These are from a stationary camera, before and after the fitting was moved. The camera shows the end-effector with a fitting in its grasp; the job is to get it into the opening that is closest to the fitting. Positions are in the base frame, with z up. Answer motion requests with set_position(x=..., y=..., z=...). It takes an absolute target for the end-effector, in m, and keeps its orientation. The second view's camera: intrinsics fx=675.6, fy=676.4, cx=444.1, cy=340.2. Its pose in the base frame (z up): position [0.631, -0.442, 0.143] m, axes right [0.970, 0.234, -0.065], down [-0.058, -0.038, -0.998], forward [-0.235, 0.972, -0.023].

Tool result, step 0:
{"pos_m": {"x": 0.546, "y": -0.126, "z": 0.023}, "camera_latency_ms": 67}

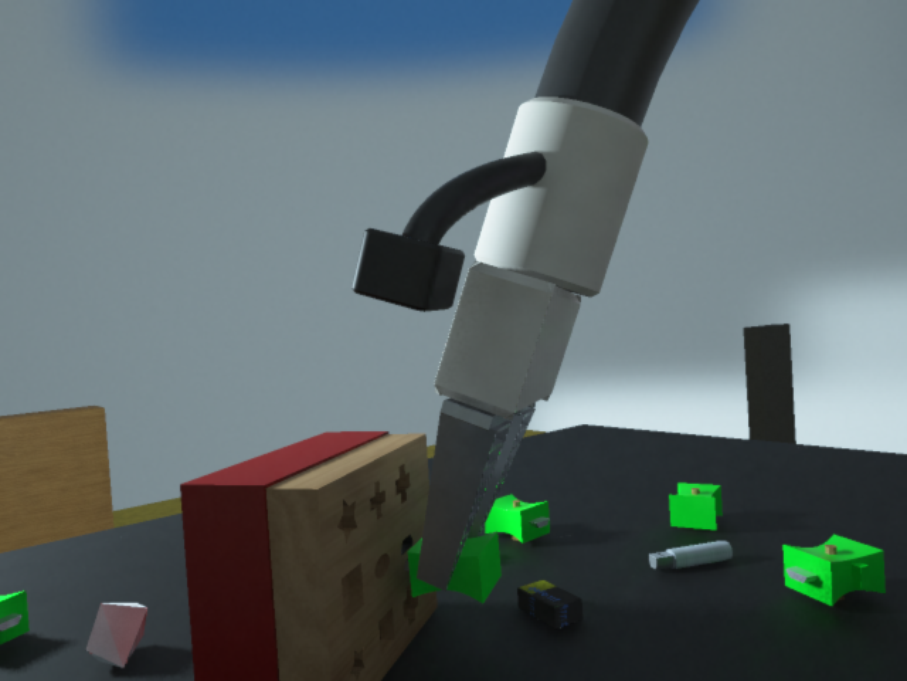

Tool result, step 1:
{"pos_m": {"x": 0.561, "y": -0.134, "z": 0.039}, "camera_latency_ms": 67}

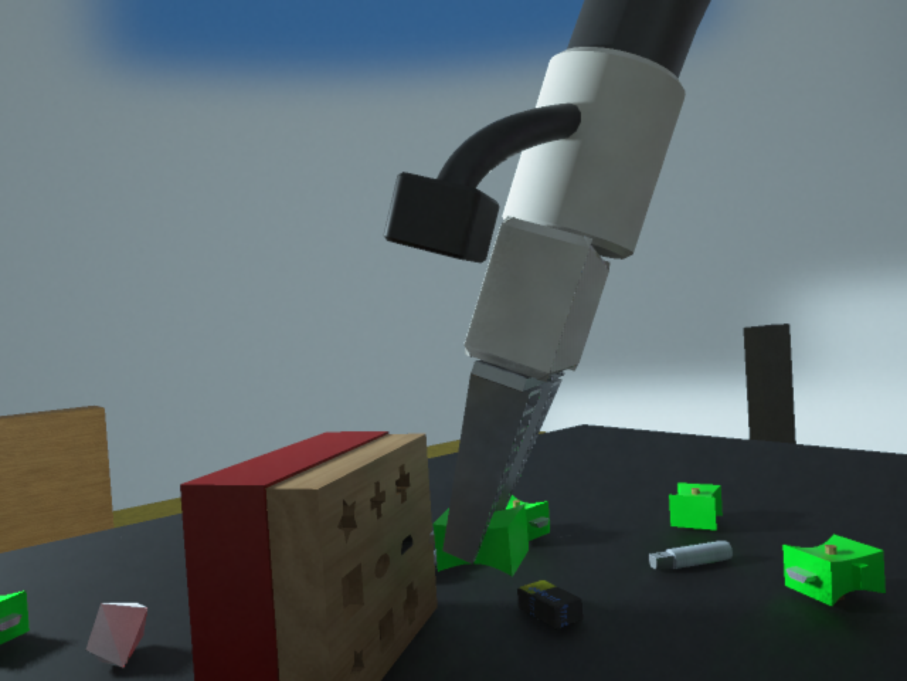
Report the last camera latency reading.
67 ms

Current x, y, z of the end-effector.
{"x": 0.561, "y": -0.134, "z": 0.039}

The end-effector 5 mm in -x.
set_position(x=0.556, y=-0.134, z=0.039)
